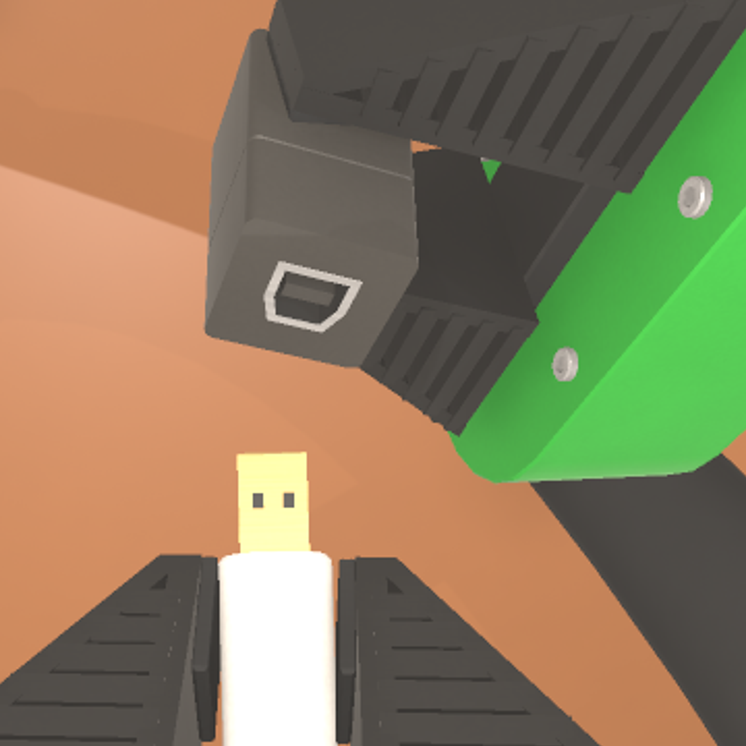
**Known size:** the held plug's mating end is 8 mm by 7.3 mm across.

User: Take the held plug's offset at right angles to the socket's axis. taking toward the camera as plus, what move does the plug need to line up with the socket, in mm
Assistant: +3 mm
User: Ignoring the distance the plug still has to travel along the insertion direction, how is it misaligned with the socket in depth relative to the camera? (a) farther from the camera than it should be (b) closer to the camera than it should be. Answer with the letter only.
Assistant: a
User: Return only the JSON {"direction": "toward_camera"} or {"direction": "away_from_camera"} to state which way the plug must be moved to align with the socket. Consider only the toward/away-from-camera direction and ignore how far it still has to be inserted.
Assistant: {"direction": "toward_camera"}
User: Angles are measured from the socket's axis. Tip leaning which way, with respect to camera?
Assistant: Toward the camera.
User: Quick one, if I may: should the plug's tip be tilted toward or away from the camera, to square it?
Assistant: Away
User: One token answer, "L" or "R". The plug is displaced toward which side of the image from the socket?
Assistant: L
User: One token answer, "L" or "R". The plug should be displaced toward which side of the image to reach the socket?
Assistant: R
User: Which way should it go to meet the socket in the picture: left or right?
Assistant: Right
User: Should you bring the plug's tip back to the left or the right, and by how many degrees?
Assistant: The right, 2.0°
